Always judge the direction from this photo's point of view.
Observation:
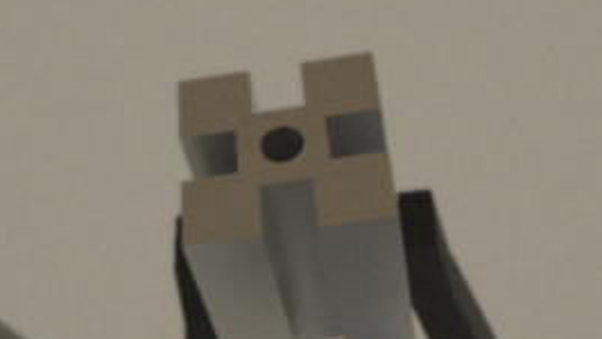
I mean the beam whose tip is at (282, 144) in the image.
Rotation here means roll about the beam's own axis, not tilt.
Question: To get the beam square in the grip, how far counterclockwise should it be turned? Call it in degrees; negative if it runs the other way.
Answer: -3
